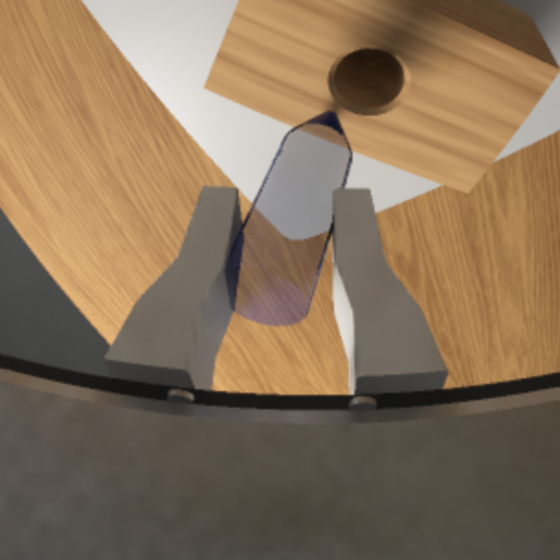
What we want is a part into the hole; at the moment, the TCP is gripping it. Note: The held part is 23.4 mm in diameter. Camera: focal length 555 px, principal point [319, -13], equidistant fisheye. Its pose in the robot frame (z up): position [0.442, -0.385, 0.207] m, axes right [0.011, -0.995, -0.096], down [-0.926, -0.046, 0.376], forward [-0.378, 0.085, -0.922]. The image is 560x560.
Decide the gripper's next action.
Swing the part's back end 7 degrees to the right, pivoting on its tip. Move the part 12 mm to the right and 15 mm toward the viewer. Then guide it straight in.

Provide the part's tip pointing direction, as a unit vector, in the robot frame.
[-0.02, -0.12, -0.99]

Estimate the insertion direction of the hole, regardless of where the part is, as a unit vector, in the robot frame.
[0.00, 0.00, -1.00]

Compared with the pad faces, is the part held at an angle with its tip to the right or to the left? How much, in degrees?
13 degrees right

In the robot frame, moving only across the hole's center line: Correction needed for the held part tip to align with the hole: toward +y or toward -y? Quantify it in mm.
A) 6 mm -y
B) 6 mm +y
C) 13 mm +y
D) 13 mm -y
D
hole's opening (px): [369, 82]
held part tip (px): [329, 117]
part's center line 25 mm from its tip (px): [313, 160]
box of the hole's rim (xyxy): [333, 51, 404, 111]
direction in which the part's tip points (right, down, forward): [0.22, -0.35, 0.91]
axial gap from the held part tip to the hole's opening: 2 mm
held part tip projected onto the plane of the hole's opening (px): [330, 113]
